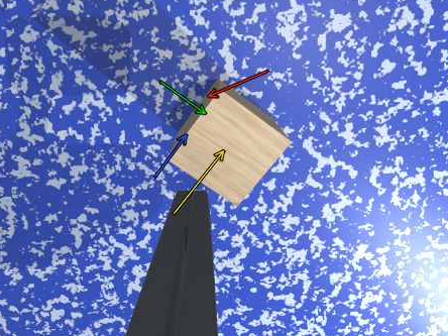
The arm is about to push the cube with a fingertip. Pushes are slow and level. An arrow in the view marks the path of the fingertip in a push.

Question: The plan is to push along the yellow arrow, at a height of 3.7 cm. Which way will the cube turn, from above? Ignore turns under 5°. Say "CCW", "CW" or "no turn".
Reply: no turn
